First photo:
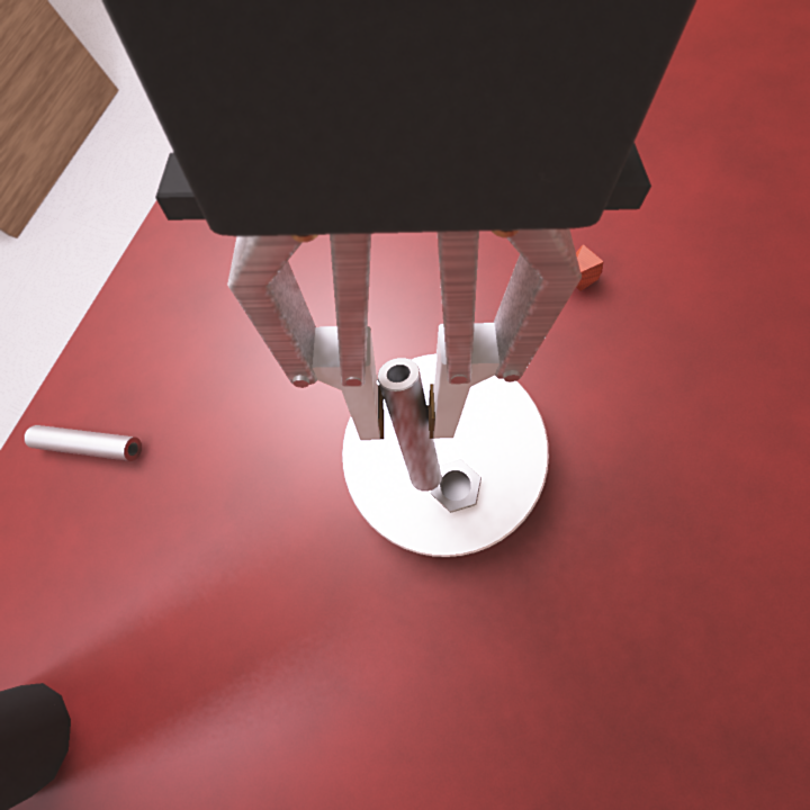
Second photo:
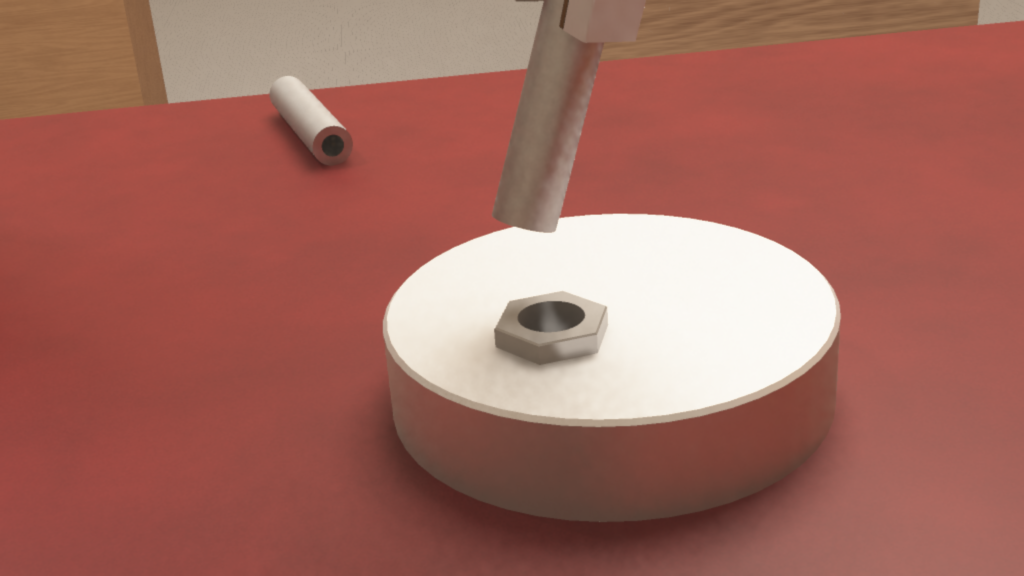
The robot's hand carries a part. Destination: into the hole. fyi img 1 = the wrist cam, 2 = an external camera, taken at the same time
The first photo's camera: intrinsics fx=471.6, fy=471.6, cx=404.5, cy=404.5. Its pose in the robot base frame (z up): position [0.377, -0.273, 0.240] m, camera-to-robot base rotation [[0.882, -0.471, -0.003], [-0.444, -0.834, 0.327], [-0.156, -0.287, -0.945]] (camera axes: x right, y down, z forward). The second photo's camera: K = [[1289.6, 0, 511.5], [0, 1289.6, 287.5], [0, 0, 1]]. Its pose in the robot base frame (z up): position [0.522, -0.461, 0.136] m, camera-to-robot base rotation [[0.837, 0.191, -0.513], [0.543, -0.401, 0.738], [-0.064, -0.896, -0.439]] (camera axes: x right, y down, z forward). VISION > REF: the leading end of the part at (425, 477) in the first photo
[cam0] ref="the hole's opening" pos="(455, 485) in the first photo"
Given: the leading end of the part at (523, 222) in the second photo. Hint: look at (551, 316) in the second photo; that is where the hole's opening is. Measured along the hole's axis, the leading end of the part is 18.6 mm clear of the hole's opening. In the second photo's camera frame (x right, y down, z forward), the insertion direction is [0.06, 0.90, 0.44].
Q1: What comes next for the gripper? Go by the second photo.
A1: Tilt the part's tail end 17° left and 12° toward the camera, pivoting on its leading end. Move the part 5.0 mm right and 12.0 mm toward the camera. Then slide it straight in.

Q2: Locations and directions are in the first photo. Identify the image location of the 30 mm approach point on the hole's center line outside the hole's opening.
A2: (451, 476)

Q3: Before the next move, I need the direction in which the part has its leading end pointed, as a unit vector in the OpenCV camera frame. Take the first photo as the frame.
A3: [0.16, 0.61, 0.78]

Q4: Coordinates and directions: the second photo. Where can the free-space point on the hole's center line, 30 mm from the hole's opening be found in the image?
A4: (544, 194)

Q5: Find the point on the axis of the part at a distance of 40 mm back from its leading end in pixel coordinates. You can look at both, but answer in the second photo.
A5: (566, 52)

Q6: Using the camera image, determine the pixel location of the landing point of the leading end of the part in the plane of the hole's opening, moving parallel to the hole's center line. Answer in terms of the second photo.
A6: (528, 294)

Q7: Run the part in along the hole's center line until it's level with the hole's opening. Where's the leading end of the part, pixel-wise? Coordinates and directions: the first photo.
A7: (430, 482)
